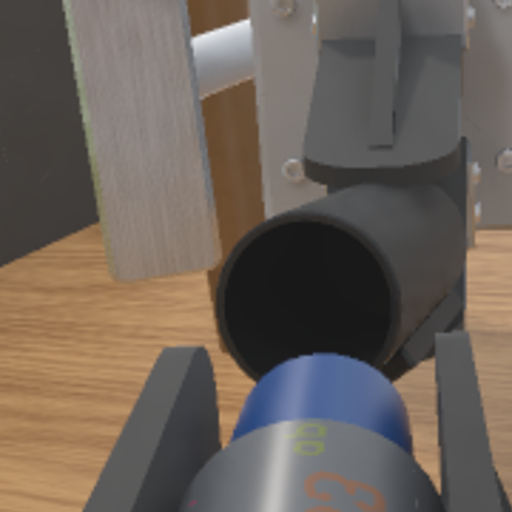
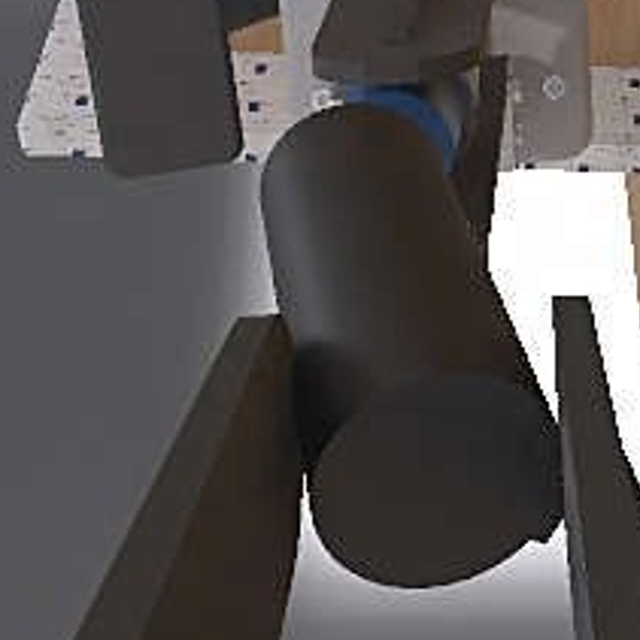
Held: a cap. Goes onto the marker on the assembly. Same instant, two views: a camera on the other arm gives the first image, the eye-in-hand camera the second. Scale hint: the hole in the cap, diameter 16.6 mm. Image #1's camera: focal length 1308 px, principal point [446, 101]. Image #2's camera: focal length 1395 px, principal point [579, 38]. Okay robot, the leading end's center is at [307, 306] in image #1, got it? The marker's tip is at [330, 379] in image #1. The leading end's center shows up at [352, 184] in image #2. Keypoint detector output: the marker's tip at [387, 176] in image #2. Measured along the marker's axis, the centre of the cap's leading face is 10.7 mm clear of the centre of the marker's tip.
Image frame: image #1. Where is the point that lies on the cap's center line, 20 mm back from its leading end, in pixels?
[352, 275]

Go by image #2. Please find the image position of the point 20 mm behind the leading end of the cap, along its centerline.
[381, 284]

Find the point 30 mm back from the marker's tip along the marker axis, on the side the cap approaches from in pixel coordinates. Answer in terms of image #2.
[363, 275]

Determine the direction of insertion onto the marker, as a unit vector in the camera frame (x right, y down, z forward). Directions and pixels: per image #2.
[-0.06, -0.20, 0.98]

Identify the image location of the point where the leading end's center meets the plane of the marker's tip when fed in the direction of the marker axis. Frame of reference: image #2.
[361, 155]

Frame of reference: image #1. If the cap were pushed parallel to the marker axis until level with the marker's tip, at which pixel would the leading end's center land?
[299, 352]

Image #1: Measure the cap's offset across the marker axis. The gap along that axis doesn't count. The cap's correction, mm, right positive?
3.0 mm

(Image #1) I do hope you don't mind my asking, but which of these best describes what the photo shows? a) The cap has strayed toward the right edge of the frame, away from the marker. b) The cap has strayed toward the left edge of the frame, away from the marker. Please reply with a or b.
b

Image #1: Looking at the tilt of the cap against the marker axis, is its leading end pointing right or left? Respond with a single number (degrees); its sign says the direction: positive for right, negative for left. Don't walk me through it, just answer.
-12

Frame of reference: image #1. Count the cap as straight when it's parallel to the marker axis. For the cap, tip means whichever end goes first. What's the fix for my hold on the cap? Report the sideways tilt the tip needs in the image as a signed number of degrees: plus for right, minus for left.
12°

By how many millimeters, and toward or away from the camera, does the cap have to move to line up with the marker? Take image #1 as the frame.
2.1 mm away from the camera.

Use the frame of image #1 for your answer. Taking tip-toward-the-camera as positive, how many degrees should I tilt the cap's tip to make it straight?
-10 degrees

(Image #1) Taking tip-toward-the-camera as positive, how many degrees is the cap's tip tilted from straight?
10 degrees
